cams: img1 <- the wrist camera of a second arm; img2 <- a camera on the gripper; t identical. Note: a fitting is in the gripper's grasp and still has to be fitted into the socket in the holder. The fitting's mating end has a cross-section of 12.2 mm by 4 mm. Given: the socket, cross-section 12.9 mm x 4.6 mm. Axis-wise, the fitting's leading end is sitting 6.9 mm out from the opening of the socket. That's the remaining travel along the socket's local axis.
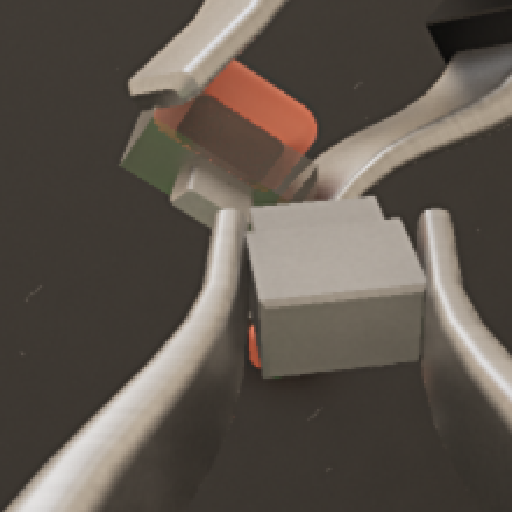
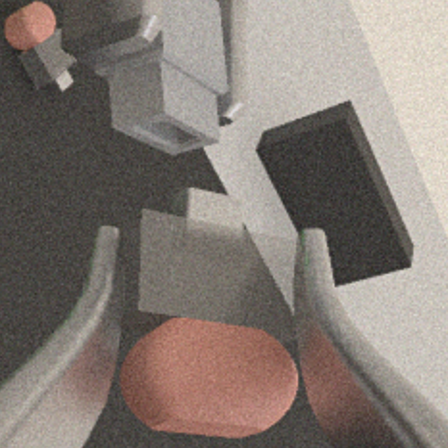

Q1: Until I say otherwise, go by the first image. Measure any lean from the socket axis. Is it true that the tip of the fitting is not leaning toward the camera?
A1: No
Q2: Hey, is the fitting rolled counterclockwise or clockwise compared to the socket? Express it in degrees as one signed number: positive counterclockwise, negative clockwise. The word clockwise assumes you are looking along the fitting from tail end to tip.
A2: 35
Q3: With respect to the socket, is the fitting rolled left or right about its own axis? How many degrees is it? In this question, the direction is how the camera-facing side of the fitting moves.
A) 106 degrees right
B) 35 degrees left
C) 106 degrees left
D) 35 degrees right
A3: D
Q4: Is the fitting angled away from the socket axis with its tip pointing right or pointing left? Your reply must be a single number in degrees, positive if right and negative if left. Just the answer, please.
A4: -12
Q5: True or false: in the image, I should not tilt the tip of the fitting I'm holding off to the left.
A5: True
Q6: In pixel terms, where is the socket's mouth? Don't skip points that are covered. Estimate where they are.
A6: (313, 229)
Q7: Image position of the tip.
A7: (212, 215)
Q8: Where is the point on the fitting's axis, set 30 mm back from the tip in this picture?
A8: (234, 120)
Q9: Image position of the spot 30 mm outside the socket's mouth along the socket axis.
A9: (283, 130)
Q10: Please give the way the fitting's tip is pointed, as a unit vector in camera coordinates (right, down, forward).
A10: [-0.03, 0.57, -0.82]
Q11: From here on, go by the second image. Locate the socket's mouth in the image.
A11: (168, 135)
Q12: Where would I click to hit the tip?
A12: (210, 197)
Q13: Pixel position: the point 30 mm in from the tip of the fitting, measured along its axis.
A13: (208, 375)
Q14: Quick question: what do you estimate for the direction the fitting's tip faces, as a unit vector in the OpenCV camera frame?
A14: [0.01, -0.96, 0.29]
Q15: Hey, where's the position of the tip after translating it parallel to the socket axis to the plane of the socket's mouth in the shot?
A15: (206, 156)
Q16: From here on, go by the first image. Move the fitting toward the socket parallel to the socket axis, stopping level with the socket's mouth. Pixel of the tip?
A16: (216, 242)
